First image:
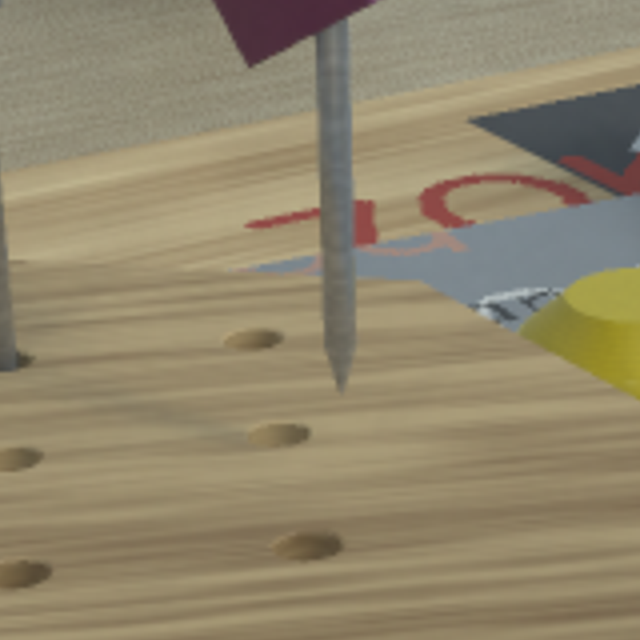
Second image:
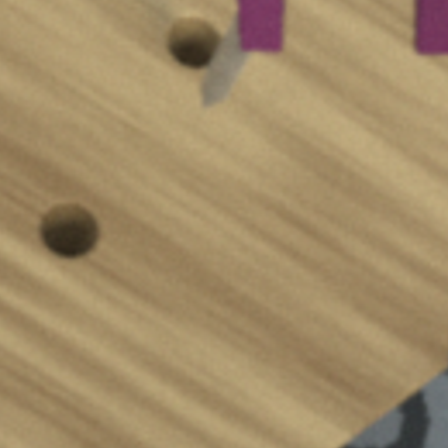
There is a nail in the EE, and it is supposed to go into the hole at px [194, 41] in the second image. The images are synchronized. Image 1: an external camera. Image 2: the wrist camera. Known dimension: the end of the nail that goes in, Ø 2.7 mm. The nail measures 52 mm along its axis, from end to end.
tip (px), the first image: (341, 392)
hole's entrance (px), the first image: (278, 433)
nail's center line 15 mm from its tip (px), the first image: (336, 212)
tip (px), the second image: (204, 107)
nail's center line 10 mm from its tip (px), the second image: (231, 57)
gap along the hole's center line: 6.4 mm
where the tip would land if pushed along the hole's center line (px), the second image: (194, 132)
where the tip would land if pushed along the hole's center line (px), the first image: (345, 464)

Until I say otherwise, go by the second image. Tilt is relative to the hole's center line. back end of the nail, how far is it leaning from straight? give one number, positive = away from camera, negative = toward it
+5.5°

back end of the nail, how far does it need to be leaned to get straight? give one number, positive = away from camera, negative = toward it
-5.5°

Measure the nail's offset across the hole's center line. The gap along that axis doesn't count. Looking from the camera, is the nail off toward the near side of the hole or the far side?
Near side

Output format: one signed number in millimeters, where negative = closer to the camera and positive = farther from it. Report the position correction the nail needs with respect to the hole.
8.7

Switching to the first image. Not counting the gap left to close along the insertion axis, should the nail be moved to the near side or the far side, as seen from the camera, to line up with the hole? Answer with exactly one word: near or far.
far
